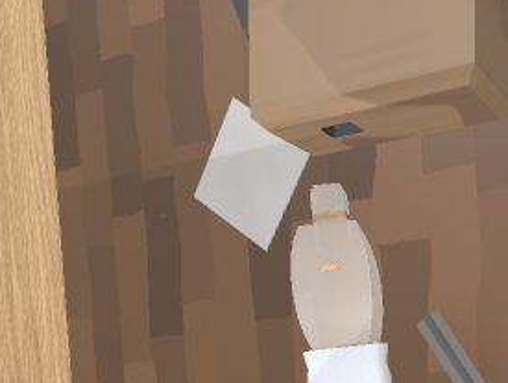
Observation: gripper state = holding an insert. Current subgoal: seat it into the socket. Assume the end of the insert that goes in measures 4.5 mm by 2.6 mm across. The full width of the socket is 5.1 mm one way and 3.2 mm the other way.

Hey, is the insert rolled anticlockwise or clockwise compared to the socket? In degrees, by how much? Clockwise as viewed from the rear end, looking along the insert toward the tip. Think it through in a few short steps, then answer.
Across its tip, its midline runs from (315, 188) to (340, 185)
Matched to the socket, that would run from (317, 190) to (338, 183)
So it's rolled about 24° clockwise
=> 24 deg clockwise
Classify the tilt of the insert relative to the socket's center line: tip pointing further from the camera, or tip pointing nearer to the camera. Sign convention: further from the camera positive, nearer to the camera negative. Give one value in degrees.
4
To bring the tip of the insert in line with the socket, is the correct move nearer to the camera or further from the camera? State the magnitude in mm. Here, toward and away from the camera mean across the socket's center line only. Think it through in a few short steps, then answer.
Tip at (328, 186), socket at (341, 130)
Gap along the axis ≈ 6.9 mm
Pushed straight in, it lands at (327, 134)
Its miss has a component of 5.8 px further from the camera
Scale that way ≈ 3.12 px/mm
Offset = 5.8 / 3.12 = 1.9 mm
=> 1.9 mm nearer
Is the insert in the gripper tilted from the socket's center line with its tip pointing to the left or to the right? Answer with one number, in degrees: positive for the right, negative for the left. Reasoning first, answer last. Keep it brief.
Tip at (328, 186)
20 mm back along its center line: (344, 334)
If it were straight, that would be at (329, 336)
The difference has a component of 14.9 px to the right
At about 7.63 px/mm, that's 14.9 / 7.63 = 2.0 mm
Its rear end leans asin(2.0 / 20) = 6° that way, so its tip points to the left
=> -6
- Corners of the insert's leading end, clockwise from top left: (313, 185), (339, 182), (342, 188), (317, 191)
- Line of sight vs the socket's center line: 68 deg
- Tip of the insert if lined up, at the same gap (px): (342, 183)
